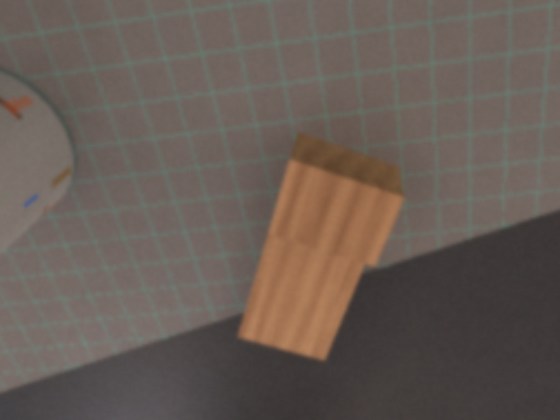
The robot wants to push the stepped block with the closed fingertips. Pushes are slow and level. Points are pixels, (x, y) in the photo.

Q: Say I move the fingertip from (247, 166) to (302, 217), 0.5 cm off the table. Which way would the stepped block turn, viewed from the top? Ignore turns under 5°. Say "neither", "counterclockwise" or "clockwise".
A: neither
